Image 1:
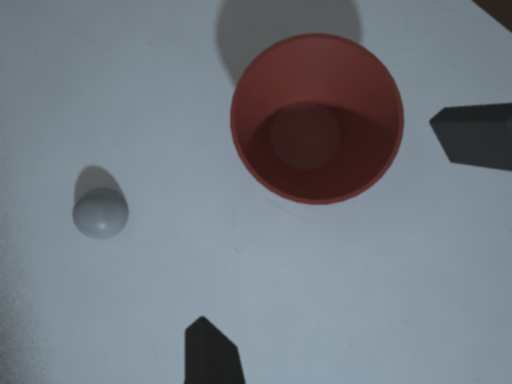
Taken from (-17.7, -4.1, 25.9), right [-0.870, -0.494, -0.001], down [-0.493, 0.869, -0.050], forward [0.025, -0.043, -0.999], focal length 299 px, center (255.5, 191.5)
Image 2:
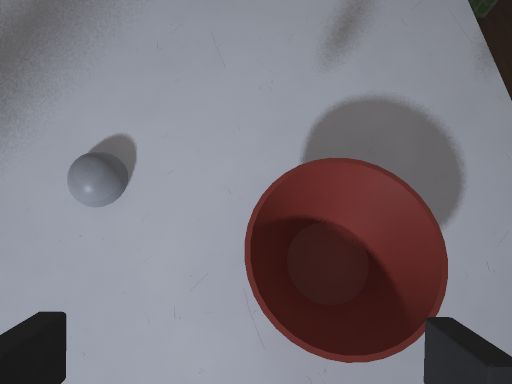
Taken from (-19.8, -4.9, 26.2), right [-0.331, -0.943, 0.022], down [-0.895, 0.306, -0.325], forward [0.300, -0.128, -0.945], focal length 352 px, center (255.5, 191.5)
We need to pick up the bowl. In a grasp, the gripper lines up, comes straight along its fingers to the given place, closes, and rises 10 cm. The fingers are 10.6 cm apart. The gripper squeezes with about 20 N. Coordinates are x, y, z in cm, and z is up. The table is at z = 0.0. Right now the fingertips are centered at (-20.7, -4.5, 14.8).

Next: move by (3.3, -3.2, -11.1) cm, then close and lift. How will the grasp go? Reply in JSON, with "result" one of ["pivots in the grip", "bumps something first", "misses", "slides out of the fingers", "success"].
{"result": "pivots in the grip"}

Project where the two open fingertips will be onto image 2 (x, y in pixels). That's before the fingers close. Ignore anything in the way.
(193, 258) and (360, 261)
